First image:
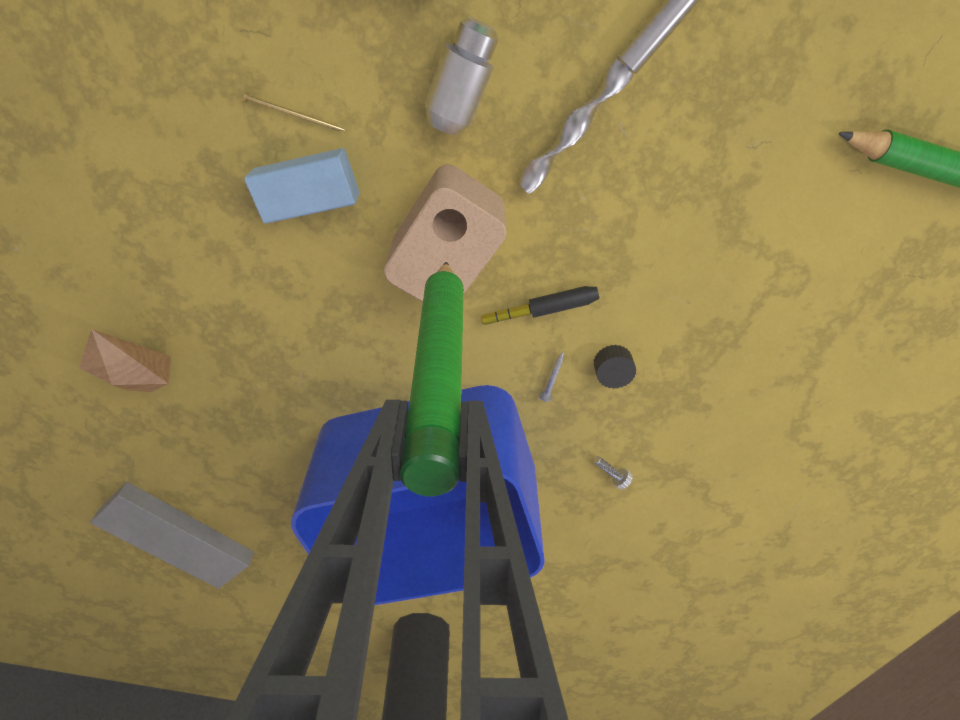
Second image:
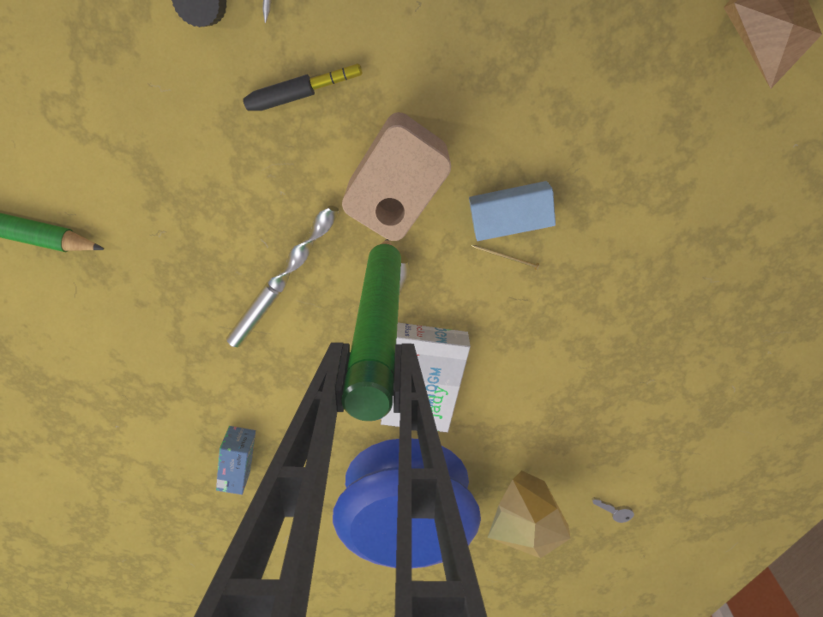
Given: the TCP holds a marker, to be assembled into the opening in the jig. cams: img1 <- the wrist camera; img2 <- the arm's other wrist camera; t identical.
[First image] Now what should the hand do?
It's lined up and straight, so guide it straight in.
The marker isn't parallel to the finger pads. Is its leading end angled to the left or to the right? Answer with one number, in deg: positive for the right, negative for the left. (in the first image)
-1
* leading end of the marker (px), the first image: (446, 263)
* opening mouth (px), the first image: (449, 225)
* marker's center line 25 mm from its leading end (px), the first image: (444, 291)
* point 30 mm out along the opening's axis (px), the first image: (447, 251)
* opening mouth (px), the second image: (390, 212)
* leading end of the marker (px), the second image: (387, 240)
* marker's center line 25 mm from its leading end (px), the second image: (384, 261)
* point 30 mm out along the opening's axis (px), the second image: (388, 232)
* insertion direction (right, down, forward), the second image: [0.00, -0.52, 0.86]
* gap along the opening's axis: 41.3 mm
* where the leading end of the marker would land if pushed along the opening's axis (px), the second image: (389, 211)
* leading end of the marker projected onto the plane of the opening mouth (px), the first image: (450, 225)
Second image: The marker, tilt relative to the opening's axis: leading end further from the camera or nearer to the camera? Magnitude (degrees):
0 degrees
